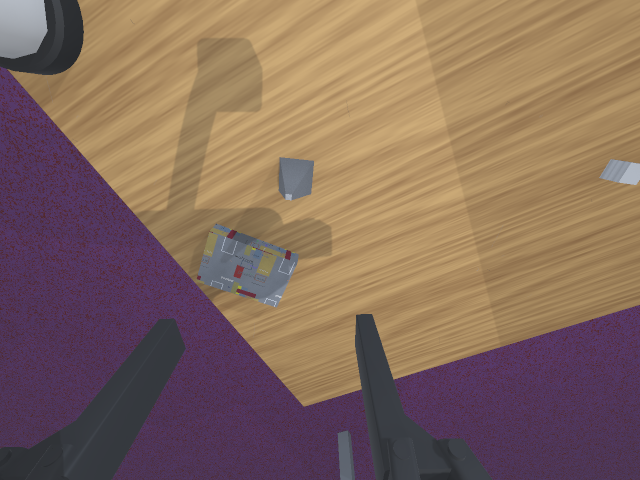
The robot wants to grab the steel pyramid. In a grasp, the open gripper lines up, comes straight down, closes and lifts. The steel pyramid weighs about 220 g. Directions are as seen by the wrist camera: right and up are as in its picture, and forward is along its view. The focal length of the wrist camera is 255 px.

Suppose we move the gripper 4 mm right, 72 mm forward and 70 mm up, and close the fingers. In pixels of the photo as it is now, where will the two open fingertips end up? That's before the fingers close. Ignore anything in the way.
(237, 210) and (348, 207)

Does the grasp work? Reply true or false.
true

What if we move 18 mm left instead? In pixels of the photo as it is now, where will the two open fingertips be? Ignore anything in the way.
(143, 334) and (317, 330)

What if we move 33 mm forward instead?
(209, 314) and (348, 311)

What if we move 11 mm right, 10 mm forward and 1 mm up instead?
(210, 326) and (372, 322)

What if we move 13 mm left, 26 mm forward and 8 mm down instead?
(182, 331) and (326, 328)
